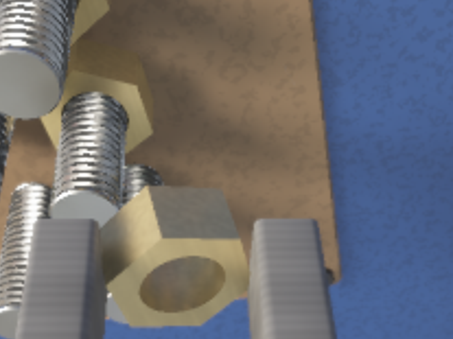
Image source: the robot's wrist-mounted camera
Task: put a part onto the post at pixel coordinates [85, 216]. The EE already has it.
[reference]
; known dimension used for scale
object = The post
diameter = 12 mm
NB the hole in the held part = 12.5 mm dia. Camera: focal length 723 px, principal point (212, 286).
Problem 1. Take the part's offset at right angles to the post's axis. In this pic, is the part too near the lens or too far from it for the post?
Too near
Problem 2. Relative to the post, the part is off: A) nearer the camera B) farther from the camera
A
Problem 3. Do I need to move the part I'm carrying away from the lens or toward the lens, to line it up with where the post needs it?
I need to move it away from the lens.
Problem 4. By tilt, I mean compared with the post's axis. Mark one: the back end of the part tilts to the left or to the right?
right
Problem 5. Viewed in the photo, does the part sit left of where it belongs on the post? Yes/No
No
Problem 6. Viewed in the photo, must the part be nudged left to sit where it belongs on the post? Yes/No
Yes
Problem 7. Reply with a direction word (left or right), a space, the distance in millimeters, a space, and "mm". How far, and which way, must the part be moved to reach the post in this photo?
left 13.0 mm
